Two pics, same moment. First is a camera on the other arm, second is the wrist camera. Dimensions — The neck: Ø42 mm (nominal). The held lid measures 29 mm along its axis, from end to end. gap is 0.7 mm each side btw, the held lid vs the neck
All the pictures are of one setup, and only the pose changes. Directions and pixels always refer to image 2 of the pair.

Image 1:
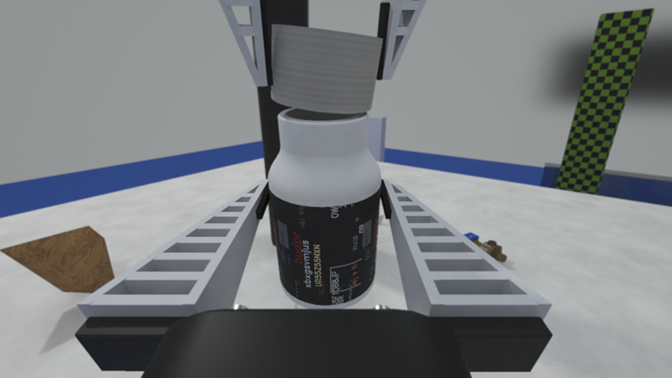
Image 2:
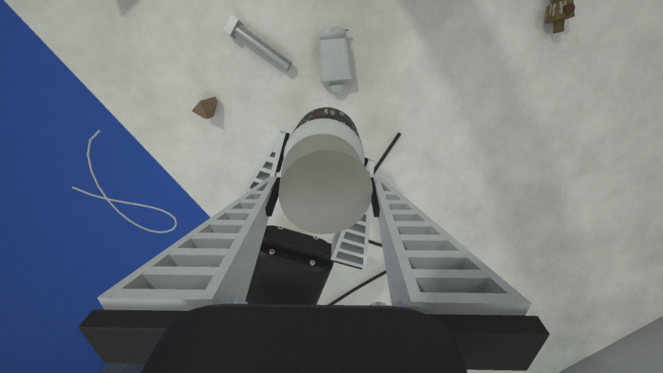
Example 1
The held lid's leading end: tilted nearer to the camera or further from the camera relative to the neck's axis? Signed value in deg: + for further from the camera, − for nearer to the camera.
-2
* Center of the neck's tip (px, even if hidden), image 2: (322, 175)
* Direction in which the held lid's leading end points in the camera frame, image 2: [-0.10, -0.43, 0.90]

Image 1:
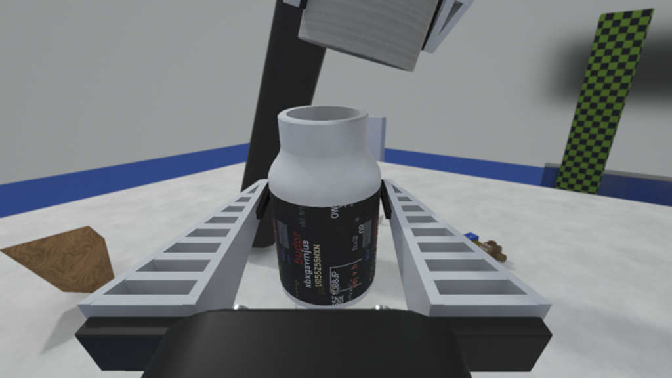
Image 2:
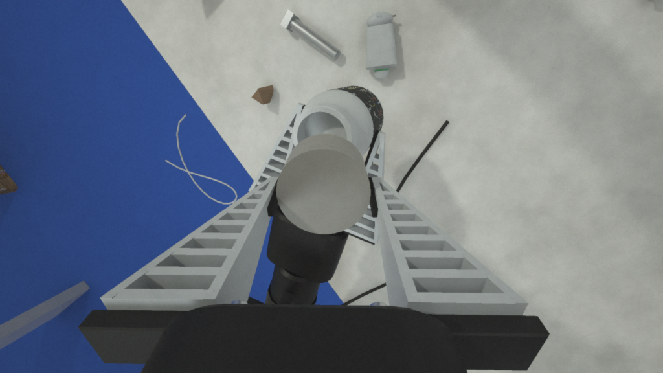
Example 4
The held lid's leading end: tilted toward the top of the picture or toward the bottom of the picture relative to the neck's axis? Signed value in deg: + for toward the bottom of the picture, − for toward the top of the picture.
-3
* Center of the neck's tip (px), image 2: (321, 138)
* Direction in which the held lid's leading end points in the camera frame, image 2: [0.02, -0.42, 0.91]
